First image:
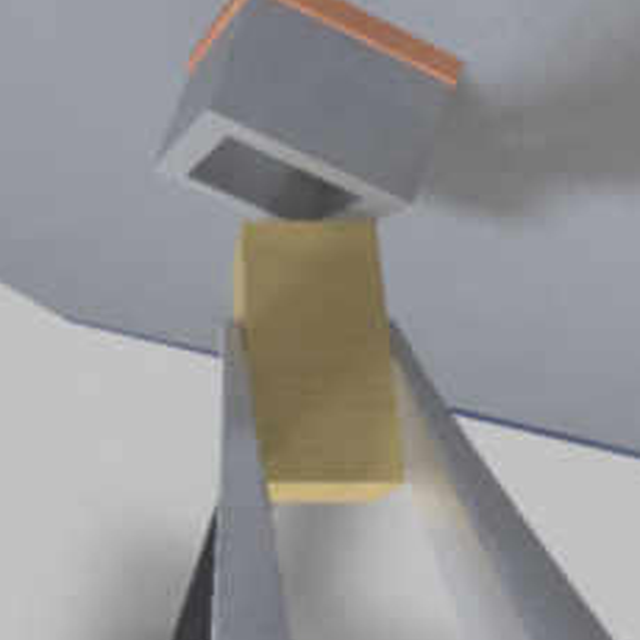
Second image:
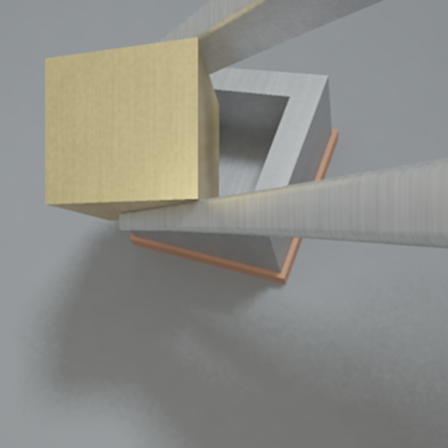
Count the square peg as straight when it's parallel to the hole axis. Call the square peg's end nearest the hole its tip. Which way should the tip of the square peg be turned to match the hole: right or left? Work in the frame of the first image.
Right
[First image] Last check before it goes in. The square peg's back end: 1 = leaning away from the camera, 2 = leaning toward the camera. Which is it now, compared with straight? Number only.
2
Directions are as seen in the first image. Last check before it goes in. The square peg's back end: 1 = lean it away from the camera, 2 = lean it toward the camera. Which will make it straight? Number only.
1
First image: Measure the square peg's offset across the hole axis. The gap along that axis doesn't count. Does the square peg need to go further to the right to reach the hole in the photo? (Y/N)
N
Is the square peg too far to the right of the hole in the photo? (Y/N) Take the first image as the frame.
Y
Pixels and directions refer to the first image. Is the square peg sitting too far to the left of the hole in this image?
No
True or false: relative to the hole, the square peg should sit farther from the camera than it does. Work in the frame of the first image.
False
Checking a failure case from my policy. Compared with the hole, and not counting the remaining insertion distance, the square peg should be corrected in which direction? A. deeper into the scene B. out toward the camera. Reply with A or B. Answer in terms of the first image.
B
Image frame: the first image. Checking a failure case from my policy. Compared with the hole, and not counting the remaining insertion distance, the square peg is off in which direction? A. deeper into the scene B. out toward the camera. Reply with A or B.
A
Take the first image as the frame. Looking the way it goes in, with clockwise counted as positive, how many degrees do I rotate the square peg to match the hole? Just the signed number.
+17
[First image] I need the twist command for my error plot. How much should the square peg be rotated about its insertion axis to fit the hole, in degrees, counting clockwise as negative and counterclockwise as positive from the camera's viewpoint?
-17°
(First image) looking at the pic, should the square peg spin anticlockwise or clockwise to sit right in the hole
clockwise
